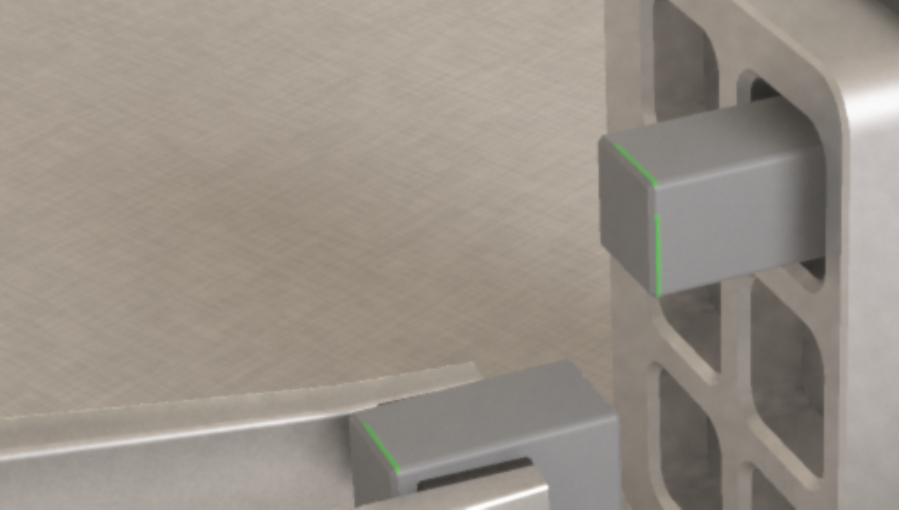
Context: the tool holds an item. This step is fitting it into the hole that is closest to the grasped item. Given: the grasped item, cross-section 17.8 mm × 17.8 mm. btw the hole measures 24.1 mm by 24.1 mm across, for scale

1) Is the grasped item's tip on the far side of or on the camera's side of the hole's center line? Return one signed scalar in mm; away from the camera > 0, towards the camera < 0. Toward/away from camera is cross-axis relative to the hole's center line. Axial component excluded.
1.1

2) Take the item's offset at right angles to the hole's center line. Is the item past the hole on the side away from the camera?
Yes

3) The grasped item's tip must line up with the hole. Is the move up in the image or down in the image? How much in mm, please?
up, 1.4 mm

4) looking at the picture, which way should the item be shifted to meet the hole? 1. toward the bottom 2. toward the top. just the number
2

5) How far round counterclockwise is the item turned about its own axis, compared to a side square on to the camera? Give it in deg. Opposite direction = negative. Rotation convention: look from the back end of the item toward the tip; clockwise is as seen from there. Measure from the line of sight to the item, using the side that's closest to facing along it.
-34

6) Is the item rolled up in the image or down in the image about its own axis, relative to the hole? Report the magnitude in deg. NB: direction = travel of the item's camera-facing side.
0 degrees

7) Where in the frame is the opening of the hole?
[779, 380]

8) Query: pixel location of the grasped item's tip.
[597, 437]

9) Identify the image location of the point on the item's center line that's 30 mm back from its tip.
[399, 488]

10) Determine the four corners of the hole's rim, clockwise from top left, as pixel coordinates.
[741, 270], [819, 346], [818, 491], [742, 412]

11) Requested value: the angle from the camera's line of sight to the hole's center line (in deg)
67 degrees

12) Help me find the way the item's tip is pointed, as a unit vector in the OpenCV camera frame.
[0.92, -0.20, 0.33]

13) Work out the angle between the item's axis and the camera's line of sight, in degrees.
70 degrees

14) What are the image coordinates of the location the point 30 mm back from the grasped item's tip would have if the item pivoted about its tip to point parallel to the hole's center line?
[399, 488]

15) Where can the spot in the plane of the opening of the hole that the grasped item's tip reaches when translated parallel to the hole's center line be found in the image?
[779, 390]
